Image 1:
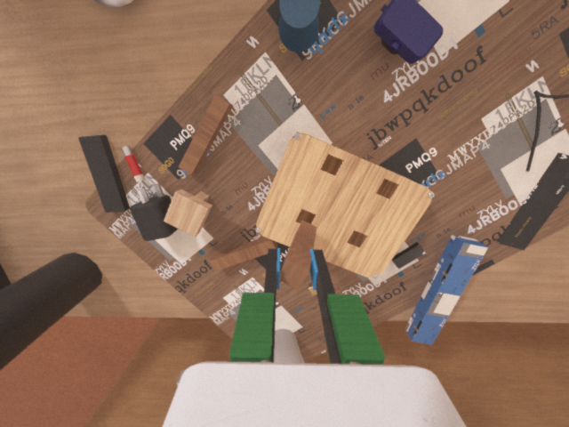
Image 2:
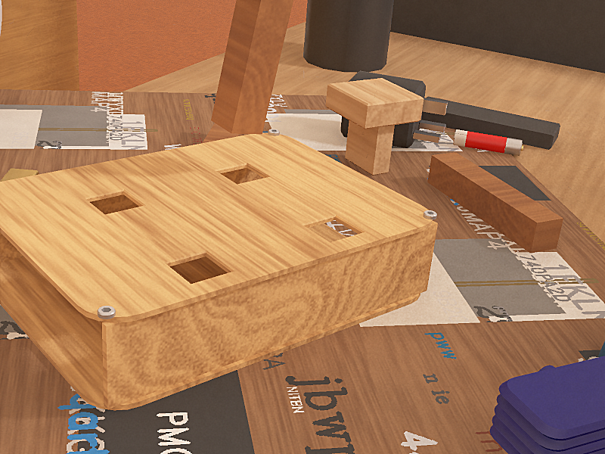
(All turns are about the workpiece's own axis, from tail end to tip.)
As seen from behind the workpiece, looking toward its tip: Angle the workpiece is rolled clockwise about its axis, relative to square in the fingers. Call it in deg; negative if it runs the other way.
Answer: 23.2
